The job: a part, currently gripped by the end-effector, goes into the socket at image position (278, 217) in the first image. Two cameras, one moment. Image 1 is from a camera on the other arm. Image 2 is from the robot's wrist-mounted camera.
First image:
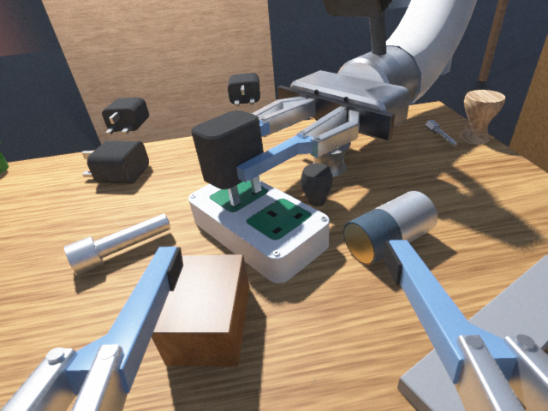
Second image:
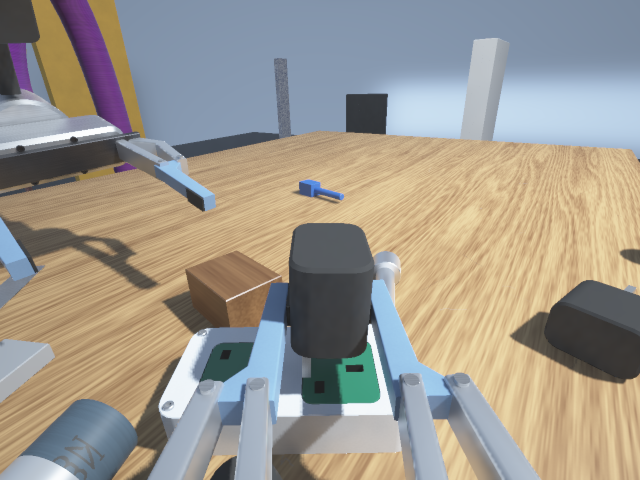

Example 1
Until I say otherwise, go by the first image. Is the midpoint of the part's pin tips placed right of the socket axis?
No
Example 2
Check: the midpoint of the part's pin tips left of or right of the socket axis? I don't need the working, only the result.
Left
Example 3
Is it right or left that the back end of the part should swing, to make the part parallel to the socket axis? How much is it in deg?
1.3 deg right
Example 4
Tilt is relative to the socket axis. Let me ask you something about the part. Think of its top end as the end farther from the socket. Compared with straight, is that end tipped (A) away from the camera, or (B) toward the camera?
A
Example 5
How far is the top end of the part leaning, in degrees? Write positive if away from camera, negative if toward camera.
+2.0°
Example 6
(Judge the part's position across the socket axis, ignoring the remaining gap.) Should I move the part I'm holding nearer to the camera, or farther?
I should move it nearer.
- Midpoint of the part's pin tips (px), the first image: (239, 193)
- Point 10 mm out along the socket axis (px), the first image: (277, 207)
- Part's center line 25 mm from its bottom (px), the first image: (233, 166)
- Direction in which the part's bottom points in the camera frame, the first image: [0.11, 0.82, 0.57]
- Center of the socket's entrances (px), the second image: (239, 370)
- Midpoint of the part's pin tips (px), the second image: (326, 355)
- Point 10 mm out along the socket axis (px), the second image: (237, 354)
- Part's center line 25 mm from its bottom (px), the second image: (327, 313)
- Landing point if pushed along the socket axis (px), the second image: (326, 363)
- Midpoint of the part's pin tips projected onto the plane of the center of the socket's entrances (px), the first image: (239, 198)
